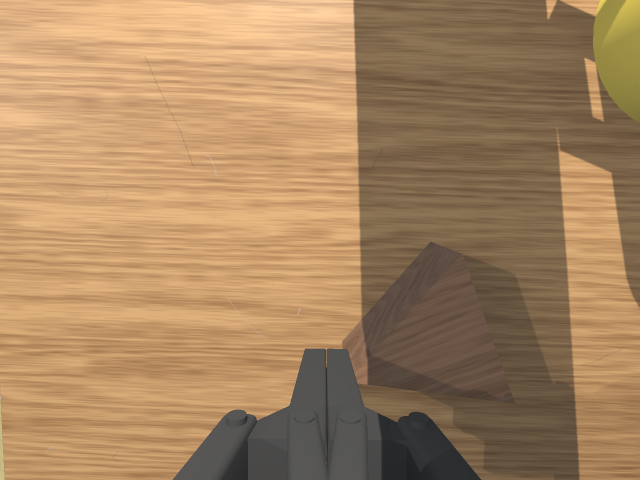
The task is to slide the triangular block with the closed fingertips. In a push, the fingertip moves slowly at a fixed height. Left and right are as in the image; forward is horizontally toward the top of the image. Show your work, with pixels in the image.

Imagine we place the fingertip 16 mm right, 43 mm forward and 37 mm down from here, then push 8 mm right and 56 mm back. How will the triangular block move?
Center of mass: [426, 329]
Path: [363, 237] to [379, 363]
Looking along the push, its line passes 19 mm right of the center of mass.
Pushing on the right turns it counterclockwise.
Answer: It slides, and turns counterclockwise by about 40° (seen from above).
